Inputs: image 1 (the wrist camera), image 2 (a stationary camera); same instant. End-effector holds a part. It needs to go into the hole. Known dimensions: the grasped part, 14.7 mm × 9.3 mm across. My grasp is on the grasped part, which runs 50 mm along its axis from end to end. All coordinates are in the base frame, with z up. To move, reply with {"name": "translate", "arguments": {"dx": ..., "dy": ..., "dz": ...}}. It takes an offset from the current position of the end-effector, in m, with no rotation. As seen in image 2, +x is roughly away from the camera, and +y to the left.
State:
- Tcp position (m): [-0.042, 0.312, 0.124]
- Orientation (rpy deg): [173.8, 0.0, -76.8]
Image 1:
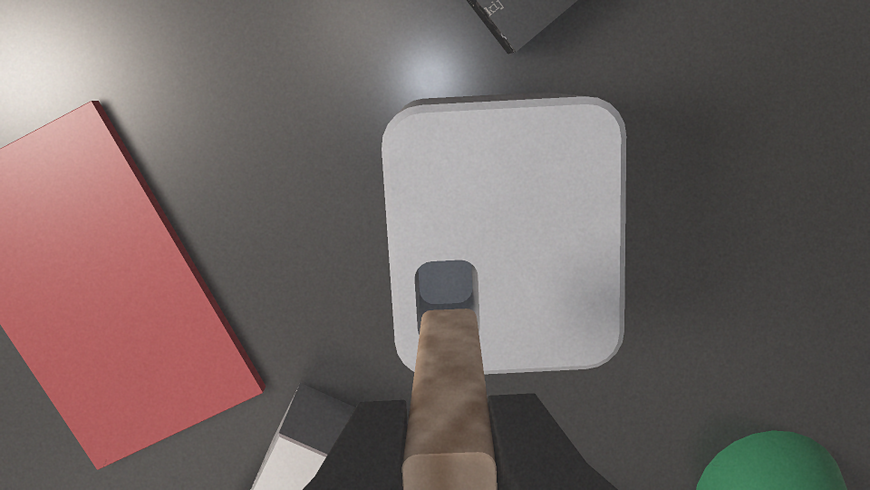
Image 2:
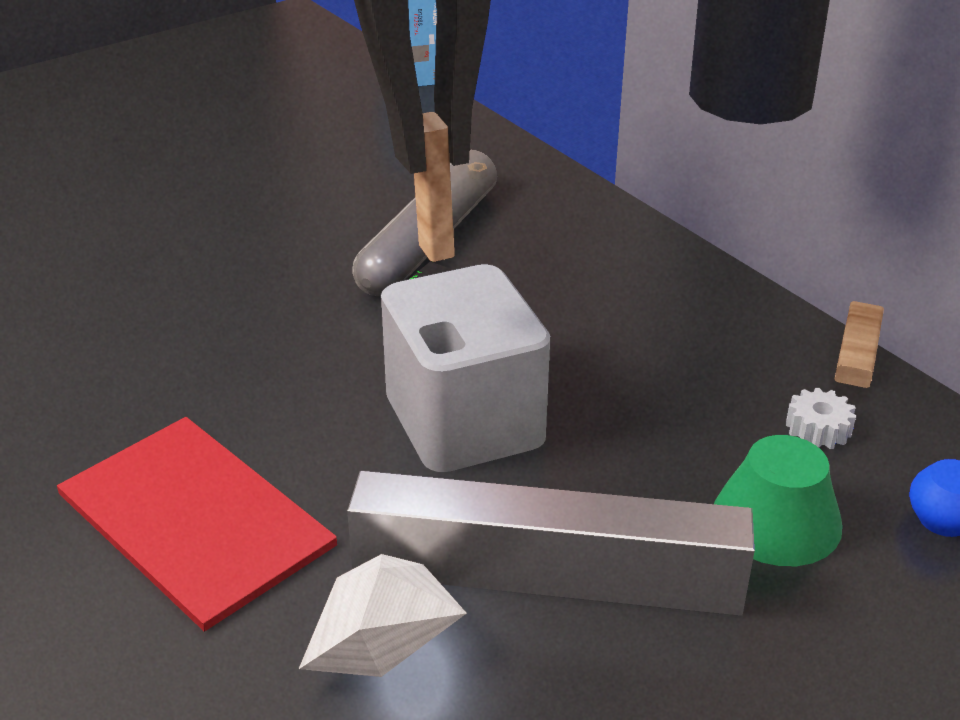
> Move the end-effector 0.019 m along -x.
{"name": "translate", "arguments": {"dx": -0.019, "dy": 0.000, "dz": 0.000}}
